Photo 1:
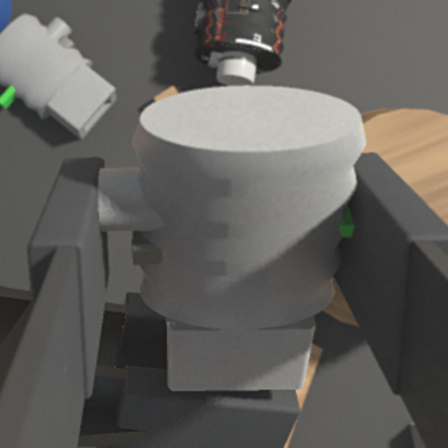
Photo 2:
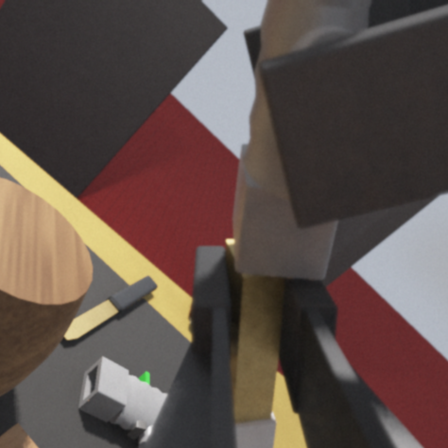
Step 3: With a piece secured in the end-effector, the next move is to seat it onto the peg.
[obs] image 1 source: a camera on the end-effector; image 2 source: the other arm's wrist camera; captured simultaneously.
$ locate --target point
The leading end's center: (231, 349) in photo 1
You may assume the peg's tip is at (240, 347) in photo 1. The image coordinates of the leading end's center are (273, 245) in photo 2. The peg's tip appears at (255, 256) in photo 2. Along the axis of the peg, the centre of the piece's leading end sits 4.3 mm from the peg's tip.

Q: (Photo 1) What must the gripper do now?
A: Tilt the piece's tail end 4° away from the viewer, pivoting on its leading end. Roll it 11° anticlockwise, as seen from its tail end. Shift the piece 1.6 mm to the right and 4.3 mm away from the viewer. Then push it straight on.
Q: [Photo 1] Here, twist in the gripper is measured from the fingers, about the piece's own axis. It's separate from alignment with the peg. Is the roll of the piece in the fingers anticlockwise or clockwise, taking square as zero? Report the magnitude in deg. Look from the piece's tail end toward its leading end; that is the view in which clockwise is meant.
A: 0°
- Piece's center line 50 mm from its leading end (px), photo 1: (246, 166)
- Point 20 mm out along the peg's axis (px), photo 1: (247, 282)
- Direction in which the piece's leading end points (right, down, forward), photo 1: [0.02, 0.80, 0.60]
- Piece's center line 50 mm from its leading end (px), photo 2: (314, 9)
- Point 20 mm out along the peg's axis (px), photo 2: (261, 177)
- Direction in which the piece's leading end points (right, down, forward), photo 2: [-0.08, 0.89, 0.46]
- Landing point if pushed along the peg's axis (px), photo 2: (272, 261)
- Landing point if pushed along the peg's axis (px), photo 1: (230, 363)
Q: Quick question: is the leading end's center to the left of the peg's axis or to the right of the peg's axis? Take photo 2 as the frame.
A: Right
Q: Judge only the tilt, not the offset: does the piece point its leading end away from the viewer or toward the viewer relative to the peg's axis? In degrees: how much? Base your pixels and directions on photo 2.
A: Away, 1°
